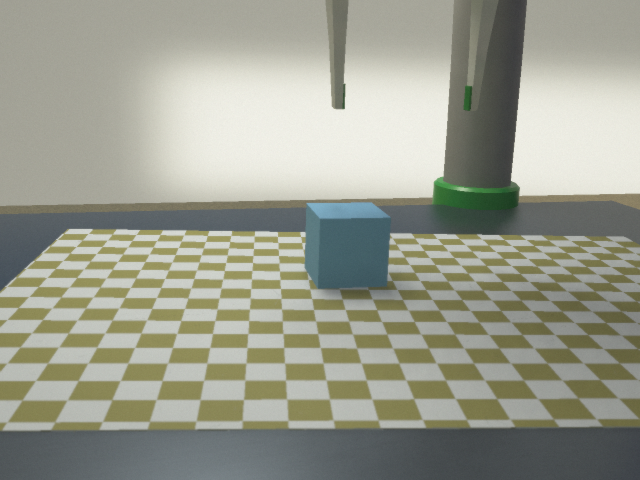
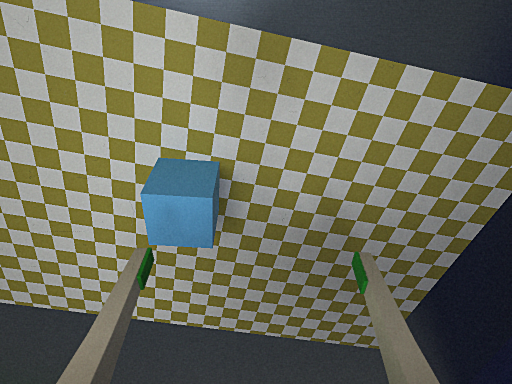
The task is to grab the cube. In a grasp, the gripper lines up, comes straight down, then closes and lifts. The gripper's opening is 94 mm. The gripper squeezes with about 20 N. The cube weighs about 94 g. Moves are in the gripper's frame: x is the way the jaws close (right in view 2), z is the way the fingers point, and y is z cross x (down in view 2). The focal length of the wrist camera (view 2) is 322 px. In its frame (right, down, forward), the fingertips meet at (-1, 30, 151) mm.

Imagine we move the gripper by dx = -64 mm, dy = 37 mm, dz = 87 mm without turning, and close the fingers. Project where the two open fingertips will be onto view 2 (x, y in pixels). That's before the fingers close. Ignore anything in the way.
(107, 200) and (231, 203)

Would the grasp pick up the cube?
Yes.

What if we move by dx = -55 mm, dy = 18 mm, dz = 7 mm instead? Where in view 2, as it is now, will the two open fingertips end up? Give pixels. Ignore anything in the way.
(56, 265) and (236, 268)

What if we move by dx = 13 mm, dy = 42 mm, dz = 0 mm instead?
(190, 307) and (362, 310)
